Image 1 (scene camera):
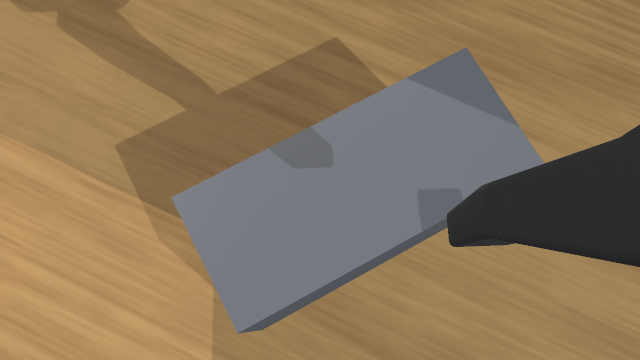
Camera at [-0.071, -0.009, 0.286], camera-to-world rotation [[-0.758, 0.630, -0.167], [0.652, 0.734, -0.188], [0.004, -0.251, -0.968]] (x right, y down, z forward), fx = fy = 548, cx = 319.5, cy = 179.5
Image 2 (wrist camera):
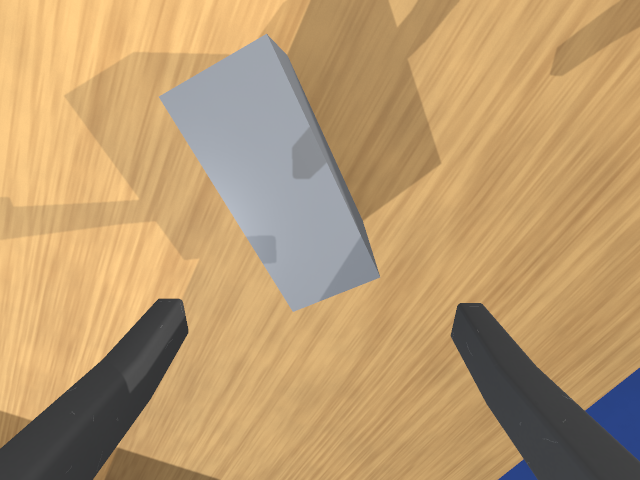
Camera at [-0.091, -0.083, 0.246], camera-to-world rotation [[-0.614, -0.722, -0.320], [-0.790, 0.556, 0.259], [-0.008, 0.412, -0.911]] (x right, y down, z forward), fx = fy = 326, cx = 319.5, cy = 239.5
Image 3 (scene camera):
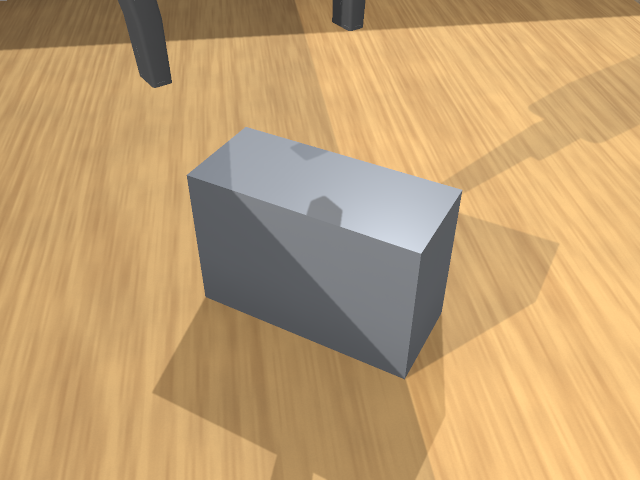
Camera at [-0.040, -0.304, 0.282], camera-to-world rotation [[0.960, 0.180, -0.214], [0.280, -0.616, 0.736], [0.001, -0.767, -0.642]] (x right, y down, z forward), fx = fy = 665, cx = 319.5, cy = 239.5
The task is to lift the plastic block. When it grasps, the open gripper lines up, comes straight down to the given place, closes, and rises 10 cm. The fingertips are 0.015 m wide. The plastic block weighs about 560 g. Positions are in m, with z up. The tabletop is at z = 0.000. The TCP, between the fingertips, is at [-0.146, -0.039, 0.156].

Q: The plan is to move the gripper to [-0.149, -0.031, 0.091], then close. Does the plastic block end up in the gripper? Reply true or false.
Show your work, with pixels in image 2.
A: Open fingertips: [226, 252] and [398, 254]
Their height above the table: 0.091 m
Way in: clear.
Between the pads: nothing. They close 0.003 m short of it.
Answer: false

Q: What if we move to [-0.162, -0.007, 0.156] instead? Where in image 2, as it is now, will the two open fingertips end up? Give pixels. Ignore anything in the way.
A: [159, 385] and [397, 389]

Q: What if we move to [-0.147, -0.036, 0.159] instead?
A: [178, 329] and [450, 333]
